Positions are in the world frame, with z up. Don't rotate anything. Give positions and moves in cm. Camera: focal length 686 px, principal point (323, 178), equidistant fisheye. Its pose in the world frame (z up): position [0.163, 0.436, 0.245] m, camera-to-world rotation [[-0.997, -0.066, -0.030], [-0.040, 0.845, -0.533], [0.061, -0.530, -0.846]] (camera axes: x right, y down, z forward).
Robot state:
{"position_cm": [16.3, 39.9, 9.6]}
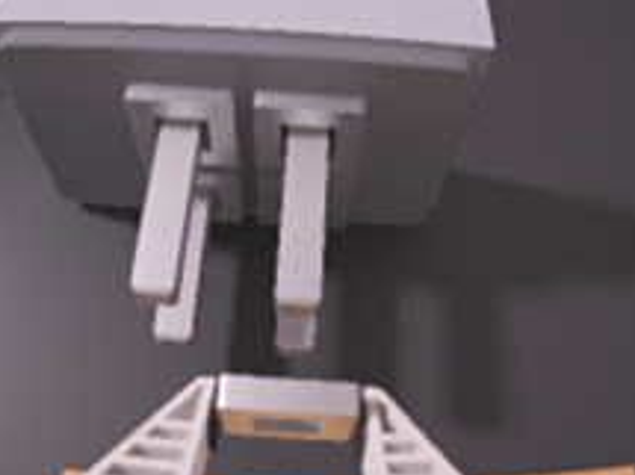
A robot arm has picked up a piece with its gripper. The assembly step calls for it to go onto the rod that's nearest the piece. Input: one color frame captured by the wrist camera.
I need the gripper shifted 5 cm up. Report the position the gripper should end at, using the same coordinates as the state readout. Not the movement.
[16.3, 39.9, 14.6]
